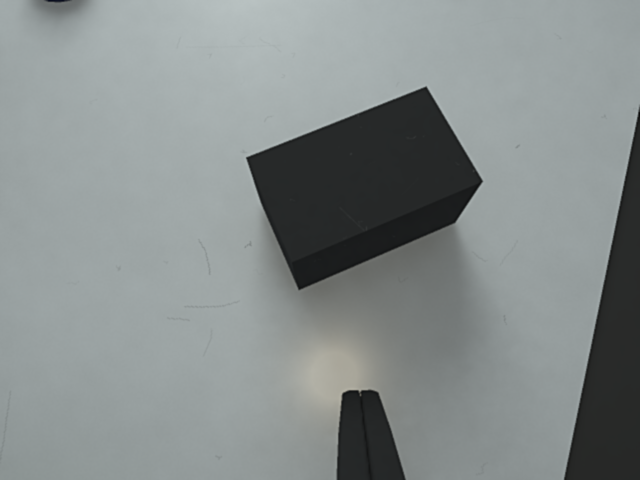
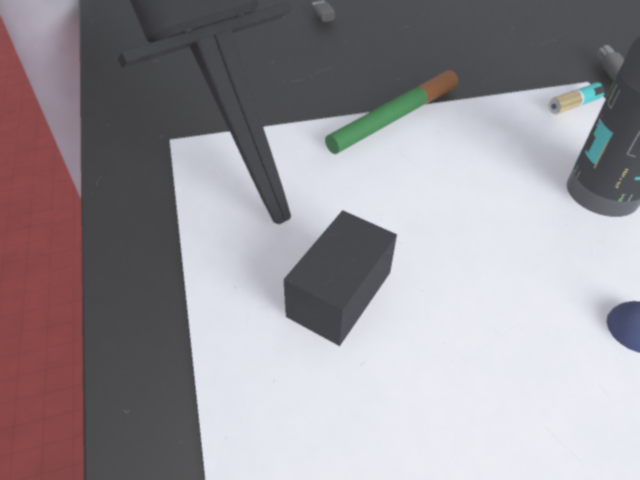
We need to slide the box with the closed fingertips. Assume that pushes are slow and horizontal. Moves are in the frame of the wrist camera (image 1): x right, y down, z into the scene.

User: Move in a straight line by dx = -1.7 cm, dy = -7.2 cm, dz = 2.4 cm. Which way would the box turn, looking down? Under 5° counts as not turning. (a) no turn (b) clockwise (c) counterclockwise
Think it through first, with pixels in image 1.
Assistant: The push goes from (359, 397) to (309, 181).
In image 1, it goes mostly up.
The center of mass is at (359, 193). Projected to the push's height, it's at (357, 206).
The push's line passes left of the center of mass.
Pushing up, left of the center of mass, turns it clockwise.
Answer: b

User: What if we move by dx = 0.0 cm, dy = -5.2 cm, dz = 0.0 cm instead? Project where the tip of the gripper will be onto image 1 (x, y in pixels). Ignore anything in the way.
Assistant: (359, 233)

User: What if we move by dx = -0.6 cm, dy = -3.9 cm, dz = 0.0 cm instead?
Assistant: (341, 276)
